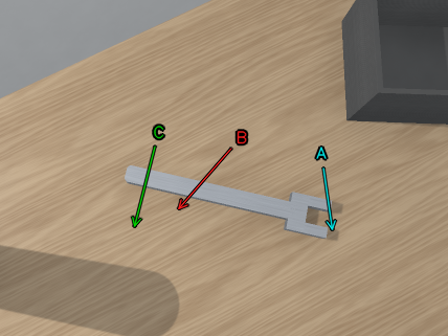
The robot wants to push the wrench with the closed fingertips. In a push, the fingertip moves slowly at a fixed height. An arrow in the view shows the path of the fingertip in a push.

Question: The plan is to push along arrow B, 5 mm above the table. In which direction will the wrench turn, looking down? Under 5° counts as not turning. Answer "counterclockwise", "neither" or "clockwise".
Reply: counterclockwise
